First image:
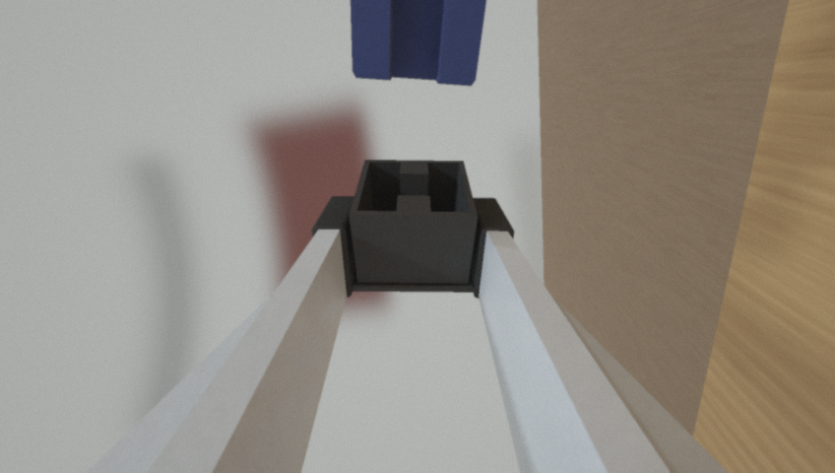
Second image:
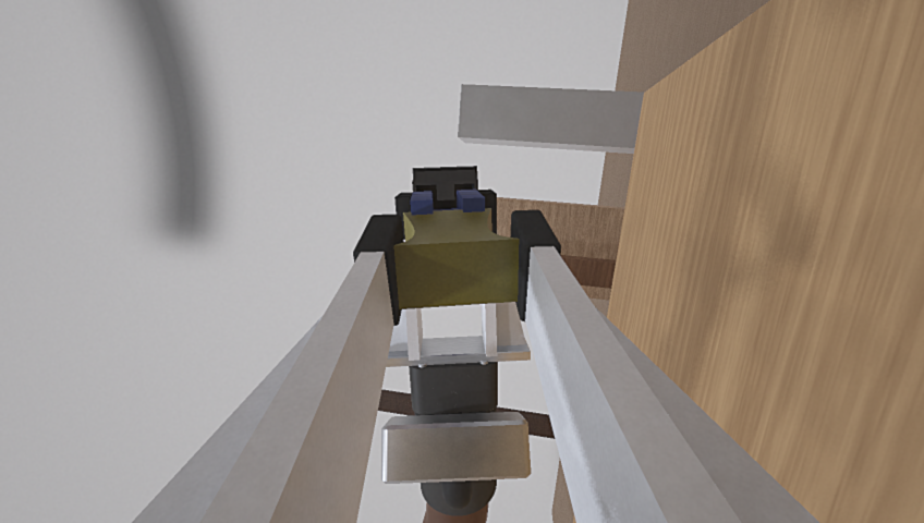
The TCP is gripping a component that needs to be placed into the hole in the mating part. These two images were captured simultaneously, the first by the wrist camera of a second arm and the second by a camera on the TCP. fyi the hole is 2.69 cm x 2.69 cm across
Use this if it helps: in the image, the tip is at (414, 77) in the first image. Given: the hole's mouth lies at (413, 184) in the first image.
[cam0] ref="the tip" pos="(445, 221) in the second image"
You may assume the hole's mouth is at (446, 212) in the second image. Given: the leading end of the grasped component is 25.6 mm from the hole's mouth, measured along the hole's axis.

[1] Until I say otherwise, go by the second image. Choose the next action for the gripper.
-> Swing the component's rear end 3° left and 8° away from the camera, pivoting on its tip. Shift the component 4.8 mm away from the camera. Then guide it straight in.
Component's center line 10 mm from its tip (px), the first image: (416, 27)
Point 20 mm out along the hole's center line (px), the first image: (414, 107)
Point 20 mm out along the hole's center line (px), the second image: (446, 227)
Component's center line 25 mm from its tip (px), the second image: (449, 236)
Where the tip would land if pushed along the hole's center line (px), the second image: (445, 202)
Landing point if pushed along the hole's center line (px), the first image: (413, 175)

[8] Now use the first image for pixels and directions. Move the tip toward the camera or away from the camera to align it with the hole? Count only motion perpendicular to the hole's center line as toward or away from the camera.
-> Toward
